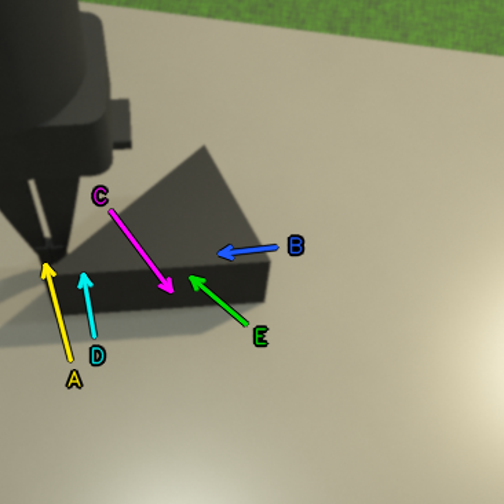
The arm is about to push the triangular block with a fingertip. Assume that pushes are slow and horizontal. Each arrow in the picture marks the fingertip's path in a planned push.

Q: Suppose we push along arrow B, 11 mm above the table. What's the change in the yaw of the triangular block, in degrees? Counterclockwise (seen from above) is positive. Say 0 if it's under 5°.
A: 0
